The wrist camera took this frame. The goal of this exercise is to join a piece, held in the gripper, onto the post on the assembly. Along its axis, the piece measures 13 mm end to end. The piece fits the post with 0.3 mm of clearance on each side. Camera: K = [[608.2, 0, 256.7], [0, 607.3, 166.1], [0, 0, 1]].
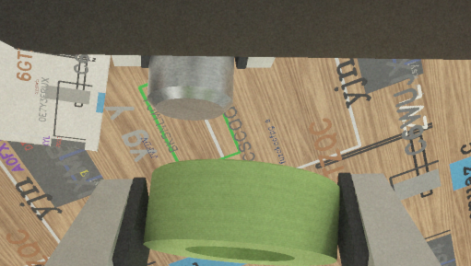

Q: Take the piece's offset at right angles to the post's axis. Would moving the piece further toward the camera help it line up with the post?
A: No
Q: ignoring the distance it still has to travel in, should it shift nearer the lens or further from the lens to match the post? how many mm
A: further from the lens, 20 mm
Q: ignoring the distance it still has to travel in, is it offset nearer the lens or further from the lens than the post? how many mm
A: nearer the lens, 20 mm
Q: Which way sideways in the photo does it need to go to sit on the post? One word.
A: left
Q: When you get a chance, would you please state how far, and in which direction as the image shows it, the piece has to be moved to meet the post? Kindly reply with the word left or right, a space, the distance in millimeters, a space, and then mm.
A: left 12 mm
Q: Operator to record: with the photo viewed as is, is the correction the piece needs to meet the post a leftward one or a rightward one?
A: Leftward
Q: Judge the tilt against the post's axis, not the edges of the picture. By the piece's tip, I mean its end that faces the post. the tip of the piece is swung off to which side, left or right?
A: right
